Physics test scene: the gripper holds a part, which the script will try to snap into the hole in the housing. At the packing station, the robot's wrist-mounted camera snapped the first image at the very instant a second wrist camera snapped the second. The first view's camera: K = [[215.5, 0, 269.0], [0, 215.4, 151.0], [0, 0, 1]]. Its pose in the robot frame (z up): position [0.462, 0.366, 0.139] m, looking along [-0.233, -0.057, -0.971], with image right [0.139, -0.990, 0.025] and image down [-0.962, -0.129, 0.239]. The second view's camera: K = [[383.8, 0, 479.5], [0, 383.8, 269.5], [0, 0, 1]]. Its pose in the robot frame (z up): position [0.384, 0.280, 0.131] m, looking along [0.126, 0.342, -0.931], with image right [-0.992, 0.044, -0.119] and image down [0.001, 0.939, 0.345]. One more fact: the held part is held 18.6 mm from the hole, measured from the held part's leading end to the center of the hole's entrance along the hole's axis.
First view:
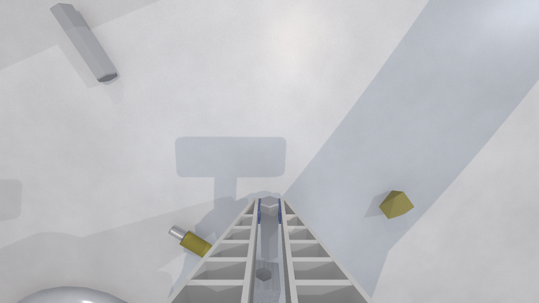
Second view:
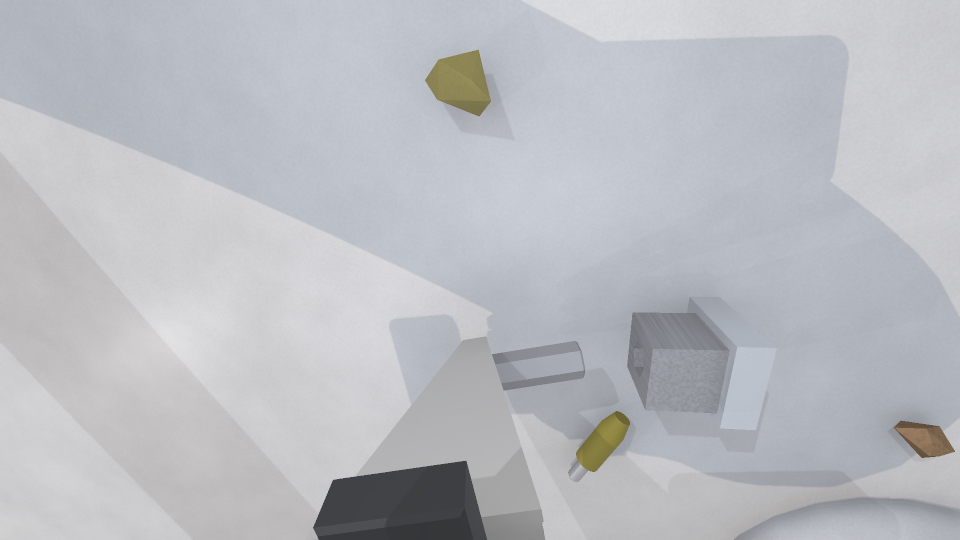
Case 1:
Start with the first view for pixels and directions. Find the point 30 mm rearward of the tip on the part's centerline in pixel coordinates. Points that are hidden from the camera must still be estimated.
[269, 214]

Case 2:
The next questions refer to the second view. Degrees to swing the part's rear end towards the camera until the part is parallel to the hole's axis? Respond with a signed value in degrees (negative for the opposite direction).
-1

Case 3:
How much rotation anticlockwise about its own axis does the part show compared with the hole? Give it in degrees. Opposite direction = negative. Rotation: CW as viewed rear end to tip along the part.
-1

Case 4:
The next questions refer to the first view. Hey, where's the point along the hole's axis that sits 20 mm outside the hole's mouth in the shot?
[267, 248]

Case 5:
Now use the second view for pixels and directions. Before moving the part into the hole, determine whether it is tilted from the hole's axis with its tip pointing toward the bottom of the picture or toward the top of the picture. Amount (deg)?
Up, 10 degrees

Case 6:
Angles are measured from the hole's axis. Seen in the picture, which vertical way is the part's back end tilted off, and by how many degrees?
Down, 10°

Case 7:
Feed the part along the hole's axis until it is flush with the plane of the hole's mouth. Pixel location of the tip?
[641, 360]

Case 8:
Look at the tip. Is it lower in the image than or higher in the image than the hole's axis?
Lower

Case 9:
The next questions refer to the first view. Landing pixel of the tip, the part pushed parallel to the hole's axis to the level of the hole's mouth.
[265, 278]

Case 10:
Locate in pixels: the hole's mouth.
[263, 274]

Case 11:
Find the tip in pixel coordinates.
[269, 254]

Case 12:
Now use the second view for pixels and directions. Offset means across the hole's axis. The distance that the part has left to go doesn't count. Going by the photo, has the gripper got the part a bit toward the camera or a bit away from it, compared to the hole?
A bit toward the camera, 3.5 mm.

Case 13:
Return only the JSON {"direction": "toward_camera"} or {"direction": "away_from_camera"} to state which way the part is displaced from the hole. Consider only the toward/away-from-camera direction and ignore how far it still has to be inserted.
{"direction": "toward_camera"}

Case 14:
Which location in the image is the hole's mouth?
[638, 358]

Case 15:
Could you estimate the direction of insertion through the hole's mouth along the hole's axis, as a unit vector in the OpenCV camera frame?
[0.99, 0.00, -0.13]

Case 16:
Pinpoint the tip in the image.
[581, 359]

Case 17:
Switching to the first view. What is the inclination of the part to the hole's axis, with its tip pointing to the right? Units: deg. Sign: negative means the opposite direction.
7
